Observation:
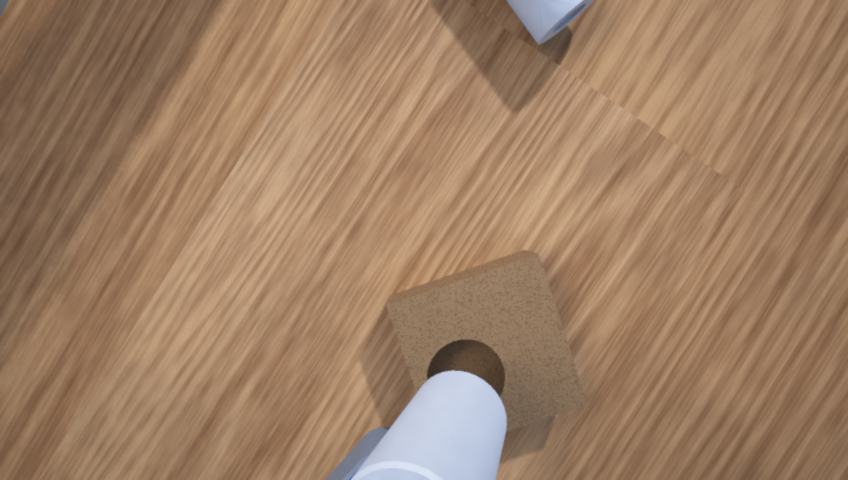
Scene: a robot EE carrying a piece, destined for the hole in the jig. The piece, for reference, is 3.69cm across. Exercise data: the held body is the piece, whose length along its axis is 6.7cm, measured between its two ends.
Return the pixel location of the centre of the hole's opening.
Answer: (466, 378)

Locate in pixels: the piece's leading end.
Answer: (458, 417)

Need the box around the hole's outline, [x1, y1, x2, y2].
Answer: [426, 339, 504, 416]

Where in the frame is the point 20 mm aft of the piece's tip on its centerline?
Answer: (447, 442)

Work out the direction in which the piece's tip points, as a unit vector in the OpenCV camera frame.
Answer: [0.28, -0.06, 0.96]

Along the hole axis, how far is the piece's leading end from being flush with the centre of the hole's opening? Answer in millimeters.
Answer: 46 mm

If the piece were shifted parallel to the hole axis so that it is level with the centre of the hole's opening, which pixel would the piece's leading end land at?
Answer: (449, 375)

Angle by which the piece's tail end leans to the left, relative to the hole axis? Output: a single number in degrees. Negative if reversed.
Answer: +17

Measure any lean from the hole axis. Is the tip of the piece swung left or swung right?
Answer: It's swung right.

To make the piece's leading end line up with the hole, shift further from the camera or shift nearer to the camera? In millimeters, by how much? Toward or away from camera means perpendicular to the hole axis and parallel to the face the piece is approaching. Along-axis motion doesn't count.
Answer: 4 mm further

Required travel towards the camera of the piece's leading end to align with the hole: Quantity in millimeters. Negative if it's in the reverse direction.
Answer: -4
